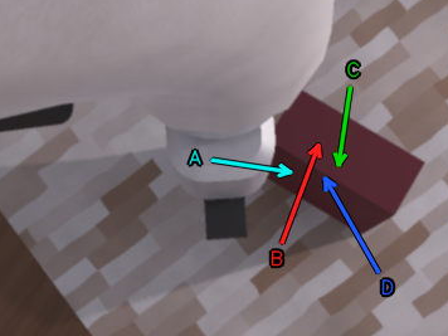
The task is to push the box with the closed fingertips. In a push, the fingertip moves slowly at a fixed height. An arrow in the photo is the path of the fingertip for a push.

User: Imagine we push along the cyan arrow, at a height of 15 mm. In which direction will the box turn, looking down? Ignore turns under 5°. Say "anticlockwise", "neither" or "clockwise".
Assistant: neither

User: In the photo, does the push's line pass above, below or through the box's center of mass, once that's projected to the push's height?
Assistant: Through it
